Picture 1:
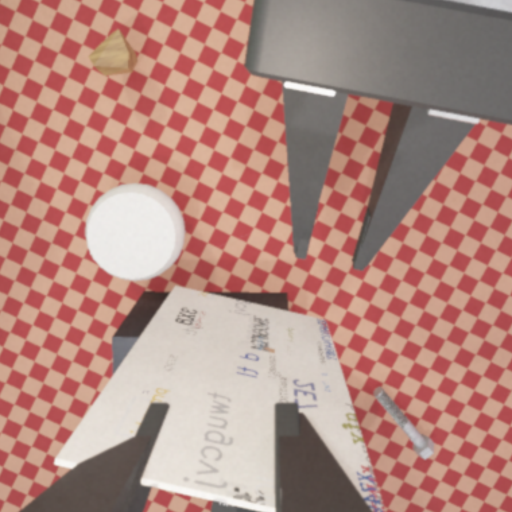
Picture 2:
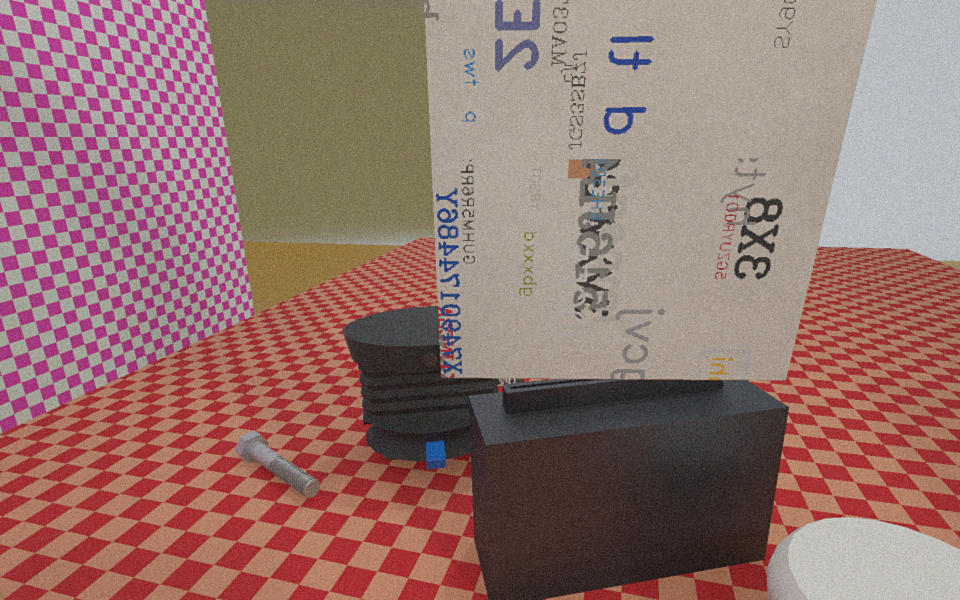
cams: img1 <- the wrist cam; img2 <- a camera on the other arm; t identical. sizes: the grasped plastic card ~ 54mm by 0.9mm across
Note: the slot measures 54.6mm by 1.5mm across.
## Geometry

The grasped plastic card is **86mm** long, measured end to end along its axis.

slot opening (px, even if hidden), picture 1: [201, 379]
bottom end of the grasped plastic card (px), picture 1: [250, 303]
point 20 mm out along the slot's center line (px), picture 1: [192, 413]
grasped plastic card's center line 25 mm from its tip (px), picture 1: [246, 334]
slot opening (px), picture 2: [615, 376]
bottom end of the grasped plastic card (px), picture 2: [610, 378]
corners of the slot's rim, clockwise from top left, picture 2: [513, 386], [709, 365], [712, 367], [514, 388]
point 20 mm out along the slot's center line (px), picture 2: [619, 300]
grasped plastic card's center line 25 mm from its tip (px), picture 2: [625, 224]
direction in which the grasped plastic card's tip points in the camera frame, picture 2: [0.01, 0.93, 0.38]
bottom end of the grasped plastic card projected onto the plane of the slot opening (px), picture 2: [605, 491]
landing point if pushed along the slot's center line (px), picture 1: [253, 280]

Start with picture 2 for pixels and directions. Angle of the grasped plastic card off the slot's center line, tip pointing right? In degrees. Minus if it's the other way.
-2

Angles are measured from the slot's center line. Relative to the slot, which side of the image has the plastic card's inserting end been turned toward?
Left

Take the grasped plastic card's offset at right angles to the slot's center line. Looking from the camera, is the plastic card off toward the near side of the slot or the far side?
Near side

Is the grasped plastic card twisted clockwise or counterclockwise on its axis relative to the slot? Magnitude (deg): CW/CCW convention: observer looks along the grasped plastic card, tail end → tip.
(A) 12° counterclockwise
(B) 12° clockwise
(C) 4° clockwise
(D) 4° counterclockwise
B

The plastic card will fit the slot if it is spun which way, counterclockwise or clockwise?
counterclockwise

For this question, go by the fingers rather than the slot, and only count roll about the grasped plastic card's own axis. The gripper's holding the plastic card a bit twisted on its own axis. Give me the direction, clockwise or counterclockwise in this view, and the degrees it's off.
Clockwise, 13°

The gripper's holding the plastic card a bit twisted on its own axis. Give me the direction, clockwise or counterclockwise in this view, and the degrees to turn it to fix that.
Counterclockwise, 13°

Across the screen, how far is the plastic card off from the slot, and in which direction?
1 mm to the left

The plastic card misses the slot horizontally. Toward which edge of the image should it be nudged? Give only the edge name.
right

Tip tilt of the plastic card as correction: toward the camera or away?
As correction, the tip should be tilted 5° toward the camera.

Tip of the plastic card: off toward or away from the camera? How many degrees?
Away, 5°
